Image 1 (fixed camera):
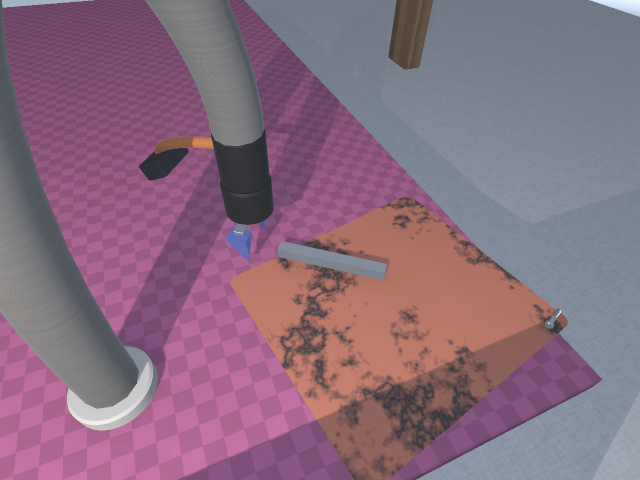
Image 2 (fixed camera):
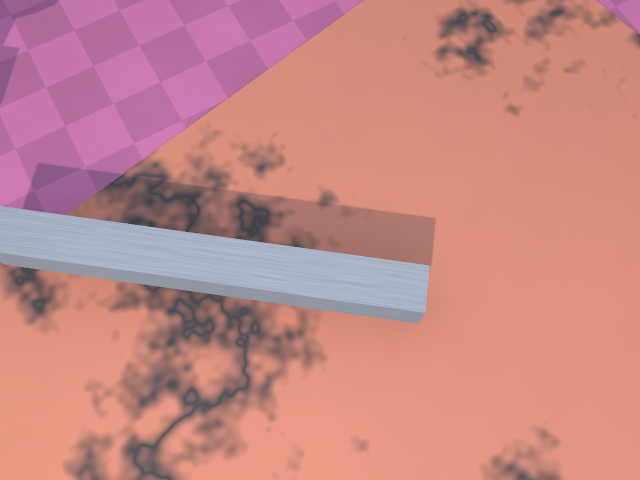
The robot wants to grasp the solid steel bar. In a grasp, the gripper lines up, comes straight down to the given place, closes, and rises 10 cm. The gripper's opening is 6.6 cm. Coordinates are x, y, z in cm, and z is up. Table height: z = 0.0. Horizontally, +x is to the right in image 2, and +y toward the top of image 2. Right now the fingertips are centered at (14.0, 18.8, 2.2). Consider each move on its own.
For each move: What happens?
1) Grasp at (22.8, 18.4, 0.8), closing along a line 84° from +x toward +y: It's held firmly, and lifts cleanly.
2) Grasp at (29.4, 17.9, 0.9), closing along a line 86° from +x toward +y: It's held firmly, and lifts cleanly.
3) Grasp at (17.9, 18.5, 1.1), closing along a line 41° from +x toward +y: It slips out as the fingers close.
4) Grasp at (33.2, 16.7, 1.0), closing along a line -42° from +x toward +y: It slips out as the fingers close.
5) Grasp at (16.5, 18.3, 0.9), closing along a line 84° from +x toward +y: The fingers miss it, and close on air.
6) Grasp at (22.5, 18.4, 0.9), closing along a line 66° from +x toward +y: It swings in the fingers, since they grip too far from its center of mass.
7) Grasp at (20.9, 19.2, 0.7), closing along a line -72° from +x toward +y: It swings in the fingers, since they grip too far from its center of mass.
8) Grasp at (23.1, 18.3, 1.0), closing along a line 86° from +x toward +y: It's held firmly, and lifts cleanly.
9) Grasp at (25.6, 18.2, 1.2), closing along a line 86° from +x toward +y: It's held firmly, and lifts cleanly.
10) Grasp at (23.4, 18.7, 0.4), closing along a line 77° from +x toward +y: It's held firmly, and lifts cleanly.
